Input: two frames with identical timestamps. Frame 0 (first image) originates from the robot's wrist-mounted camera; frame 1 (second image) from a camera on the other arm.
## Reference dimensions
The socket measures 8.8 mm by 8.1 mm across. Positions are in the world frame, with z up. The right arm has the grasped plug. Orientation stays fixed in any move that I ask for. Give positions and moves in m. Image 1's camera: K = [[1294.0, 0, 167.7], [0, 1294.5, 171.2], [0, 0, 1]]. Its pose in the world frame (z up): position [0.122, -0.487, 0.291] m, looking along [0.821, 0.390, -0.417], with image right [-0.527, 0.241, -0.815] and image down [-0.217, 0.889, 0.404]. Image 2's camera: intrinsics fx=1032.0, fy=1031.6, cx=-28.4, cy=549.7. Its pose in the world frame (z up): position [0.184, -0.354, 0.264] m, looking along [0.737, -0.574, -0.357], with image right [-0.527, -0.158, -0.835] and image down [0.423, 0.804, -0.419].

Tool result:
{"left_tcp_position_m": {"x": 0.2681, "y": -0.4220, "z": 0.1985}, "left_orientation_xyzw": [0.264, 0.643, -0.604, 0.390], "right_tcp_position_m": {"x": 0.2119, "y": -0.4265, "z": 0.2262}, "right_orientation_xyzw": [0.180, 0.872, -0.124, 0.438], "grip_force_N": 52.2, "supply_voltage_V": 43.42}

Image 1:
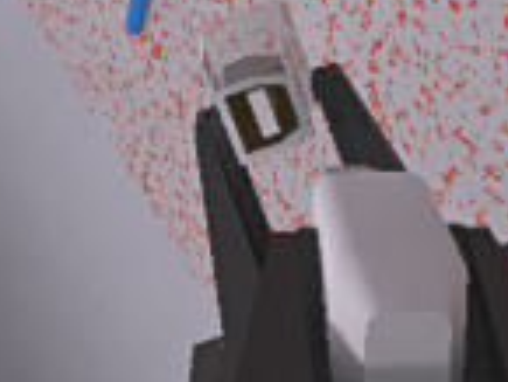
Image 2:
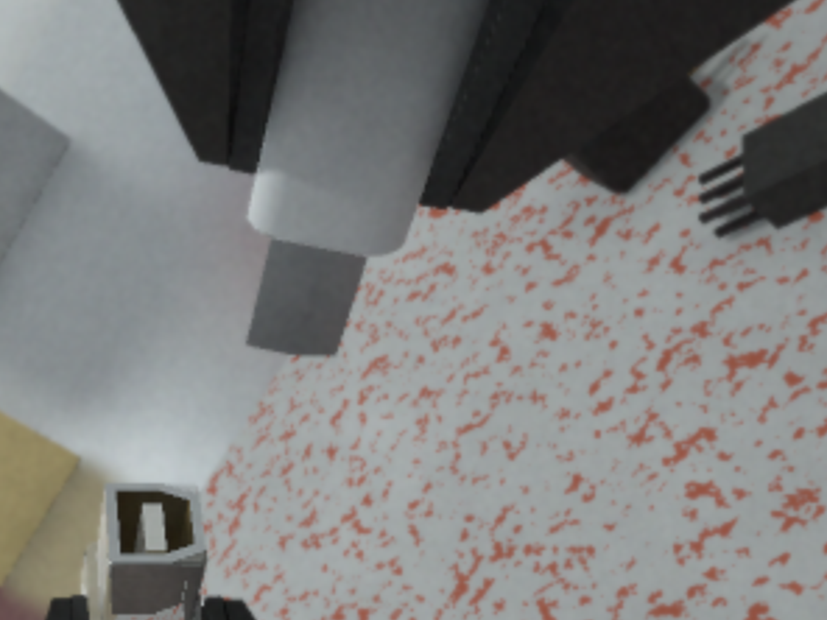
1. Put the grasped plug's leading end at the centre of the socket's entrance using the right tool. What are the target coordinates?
{"x": 0.2411, "y": -0.4269, "z": 0.2171}
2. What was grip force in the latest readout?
52.2 N
